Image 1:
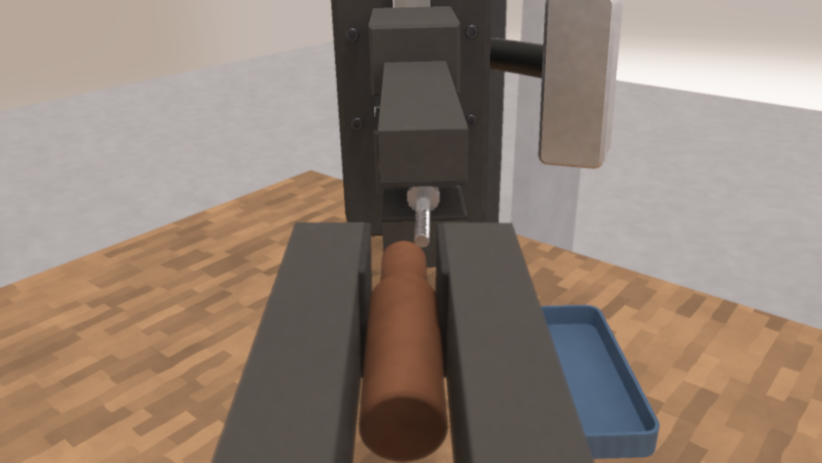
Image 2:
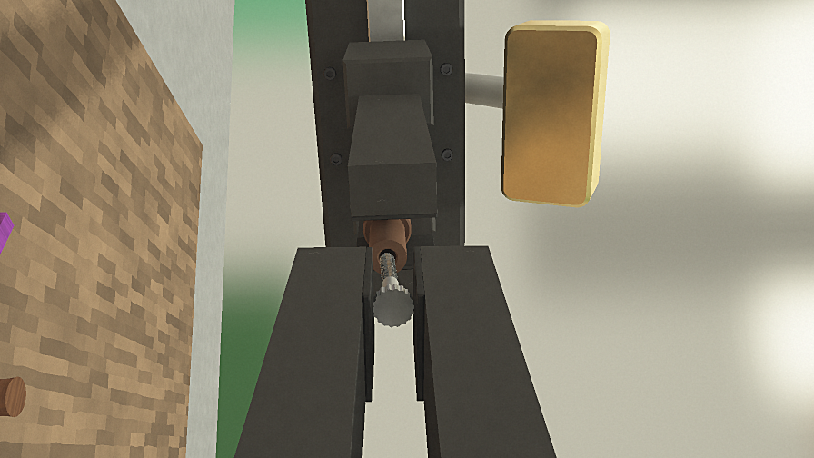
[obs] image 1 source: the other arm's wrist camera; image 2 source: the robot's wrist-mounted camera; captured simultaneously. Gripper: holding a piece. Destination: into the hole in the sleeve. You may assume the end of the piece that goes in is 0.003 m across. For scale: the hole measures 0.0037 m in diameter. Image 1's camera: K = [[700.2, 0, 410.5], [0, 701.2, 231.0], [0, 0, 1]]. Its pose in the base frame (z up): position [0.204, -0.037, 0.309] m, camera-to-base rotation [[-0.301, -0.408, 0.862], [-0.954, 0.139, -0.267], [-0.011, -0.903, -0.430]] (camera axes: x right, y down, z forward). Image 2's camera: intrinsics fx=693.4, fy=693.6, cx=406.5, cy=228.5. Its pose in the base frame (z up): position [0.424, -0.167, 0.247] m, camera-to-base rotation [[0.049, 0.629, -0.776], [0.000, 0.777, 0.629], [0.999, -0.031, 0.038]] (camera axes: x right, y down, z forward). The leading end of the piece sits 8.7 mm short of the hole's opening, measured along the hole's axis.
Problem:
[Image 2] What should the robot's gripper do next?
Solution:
Swing the piece's tail end 3° to the left and 2° away from the viewer, pivoting on its tip. Move the piece 3.5 mm away from the viewer. Then push it straight in.

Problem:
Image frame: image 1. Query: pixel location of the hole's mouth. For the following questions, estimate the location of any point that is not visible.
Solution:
(403, 261)

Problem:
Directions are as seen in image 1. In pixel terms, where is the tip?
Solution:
(421, 241)

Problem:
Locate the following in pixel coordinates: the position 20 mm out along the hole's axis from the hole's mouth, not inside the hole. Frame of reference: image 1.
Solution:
(403, 217)

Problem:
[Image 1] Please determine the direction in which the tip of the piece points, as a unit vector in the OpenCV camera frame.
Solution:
[-0.03, 0.46, -0.89]

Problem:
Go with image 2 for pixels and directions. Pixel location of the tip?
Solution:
(386, 259)

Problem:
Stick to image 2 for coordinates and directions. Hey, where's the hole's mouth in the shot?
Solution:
(387, 257)

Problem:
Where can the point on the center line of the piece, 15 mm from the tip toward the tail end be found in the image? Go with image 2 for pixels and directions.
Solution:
(391, 291)

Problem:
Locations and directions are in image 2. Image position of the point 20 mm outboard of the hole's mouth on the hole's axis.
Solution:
(388, 301)

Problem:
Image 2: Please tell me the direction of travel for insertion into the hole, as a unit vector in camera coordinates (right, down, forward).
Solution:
[-0.03, -0.37, 0.93]

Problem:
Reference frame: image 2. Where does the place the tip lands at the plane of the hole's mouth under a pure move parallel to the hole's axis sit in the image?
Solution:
(386, 242)

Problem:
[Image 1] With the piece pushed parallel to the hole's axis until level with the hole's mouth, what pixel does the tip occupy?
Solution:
(422, 261)

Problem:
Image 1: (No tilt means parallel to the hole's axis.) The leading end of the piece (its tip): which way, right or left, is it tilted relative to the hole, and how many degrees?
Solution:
Left, 2°

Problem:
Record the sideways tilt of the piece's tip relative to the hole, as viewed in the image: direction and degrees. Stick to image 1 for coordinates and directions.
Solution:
Left, 2°
